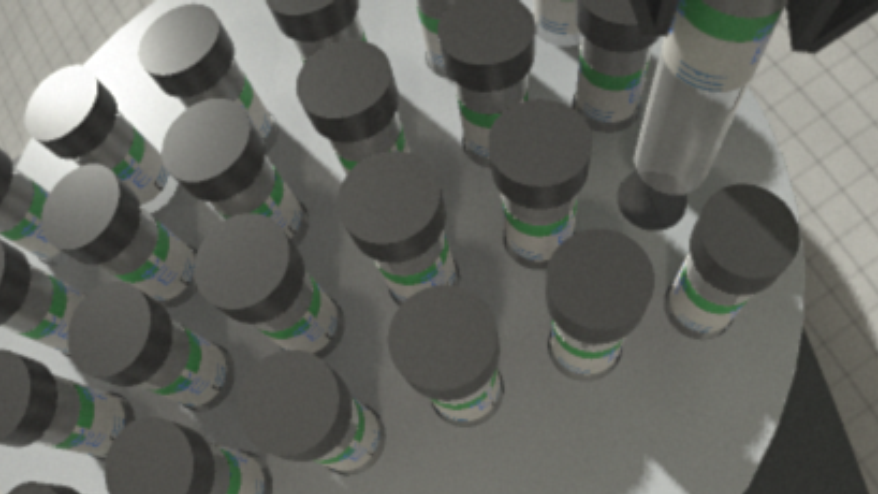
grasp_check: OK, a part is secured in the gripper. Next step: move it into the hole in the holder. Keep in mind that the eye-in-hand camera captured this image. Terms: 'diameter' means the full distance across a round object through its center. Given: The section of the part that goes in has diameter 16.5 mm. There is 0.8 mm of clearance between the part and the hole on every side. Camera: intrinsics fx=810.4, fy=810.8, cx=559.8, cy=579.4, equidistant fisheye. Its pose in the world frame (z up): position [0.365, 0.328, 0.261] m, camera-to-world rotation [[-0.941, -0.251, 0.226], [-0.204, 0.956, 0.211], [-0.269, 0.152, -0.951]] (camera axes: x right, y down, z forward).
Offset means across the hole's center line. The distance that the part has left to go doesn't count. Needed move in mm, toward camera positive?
-3.0 mm
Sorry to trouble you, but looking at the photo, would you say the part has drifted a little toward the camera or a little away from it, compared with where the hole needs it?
toward
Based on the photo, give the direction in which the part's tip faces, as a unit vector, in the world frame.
[0.26, 0.18, -0.95]
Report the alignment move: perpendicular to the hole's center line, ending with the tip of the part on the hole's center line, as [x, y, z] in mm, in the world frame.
[1.2, -3.1, -0.2]
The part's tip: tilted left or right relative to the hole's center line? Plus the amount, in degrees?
0°
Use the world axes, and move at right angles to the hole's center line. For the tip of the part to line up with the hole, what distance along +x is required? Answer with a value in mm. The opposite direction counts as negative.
+1.2
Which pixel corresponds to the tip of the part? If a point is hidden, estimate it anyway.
(671, 163)
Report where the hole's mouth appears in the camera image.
(652, 199)
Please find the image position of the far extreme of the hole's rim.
(662, 170)
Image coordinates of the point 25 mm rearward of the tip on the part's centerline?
(690, 108)
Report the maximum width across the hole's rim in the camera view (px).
72
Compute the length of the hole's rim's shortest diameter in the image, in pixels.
62
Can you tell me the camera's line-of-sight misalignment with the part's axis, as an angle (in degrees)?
29
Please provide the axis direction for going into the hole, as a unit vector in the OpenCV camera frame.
[-0.03, -0.04, 1.00]
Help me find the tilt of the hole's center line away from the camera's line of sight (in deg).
26
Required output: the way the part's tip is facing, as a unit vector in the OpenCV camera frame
[-0.03, -0.04, 1.00]
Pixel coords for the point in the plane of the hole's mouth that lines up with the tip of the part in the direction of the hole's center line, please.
(654, 210)
